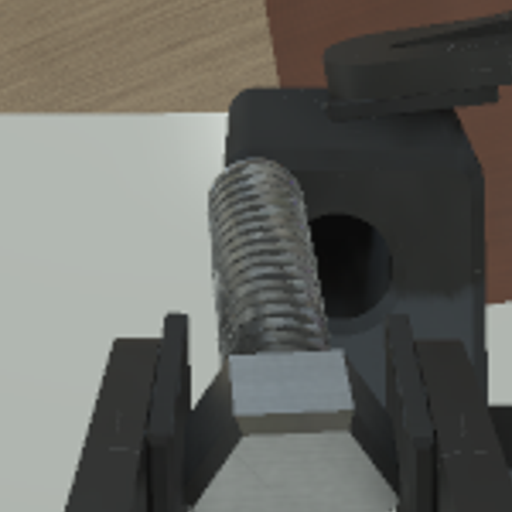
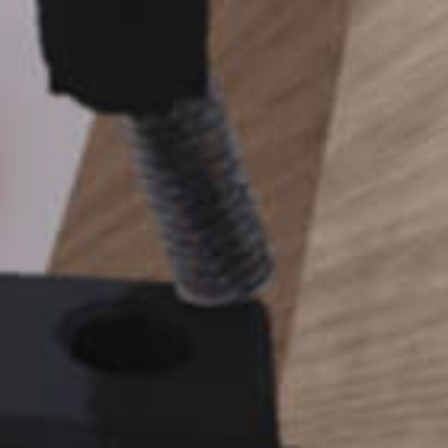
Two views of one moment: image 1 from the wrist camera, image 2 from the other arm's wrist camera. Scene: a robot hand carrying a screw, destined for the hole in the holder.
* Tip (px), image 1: (253, 196)
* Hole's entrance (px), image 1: (339, 271)
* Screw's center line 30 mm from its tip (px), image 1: (286, 434)
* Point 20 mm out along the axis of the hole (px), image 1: (351, 372)
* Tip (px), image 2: (227, 278)
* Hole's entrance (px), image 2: (131, 333)
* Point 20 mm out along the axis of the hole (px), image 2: (125, 120)
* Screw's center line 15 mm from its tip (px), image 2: (180, 137)
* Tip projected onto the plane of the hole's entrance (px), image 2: (227, 292)
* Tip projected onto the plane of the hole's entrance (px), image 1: (254, 191)
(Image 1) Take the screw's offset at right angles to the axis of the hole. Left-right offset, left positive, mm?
8.4 mm
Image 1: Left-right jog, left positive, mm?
-8.4 mm
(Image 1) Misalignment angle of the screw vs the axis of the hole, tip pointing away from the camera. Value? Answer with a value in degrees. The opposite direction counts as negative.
-16
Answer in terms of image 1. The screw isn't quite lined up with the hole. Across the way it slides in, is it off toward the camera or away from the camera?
toward
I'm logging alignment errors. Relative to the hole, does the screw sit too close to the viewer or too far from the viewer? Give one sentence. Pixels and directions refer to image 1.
It sits too close to the viewer.
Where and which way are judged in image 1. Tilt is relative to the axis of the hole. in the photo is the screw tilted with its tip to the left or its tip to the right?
left
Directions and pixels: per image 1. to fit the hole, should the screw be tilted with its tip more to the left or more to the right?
right
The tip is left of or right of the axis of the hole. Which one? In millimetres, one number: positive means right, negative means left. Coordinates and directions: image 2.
8.9
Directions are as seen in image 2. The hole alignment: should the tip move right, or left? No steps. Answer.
Left
